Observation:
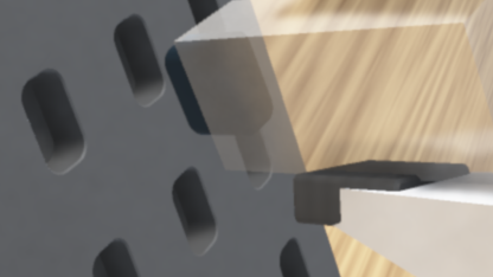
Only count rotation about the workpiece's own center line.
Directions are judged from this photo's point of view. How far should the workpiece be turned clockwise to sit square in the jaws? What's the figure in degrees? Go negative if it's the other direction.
26
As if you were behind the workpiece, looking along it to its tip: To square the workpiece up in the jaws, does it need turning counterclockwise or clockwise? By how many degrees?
26° clockwise
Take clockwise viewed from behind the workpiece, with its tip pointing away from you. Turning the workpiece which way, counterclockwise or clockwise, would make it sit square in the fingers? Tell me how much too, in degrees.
26° clockwise
